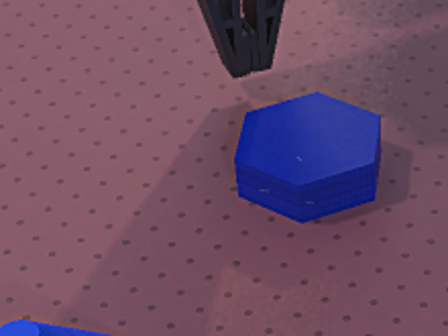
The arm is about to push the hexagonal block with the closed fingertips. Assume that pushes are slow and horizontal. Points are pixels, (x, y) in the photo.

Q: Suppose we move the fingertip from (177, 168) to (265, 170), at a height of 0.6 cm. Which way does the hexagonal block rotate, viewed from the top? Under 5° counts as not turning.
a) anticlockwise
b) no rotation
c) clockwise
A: a
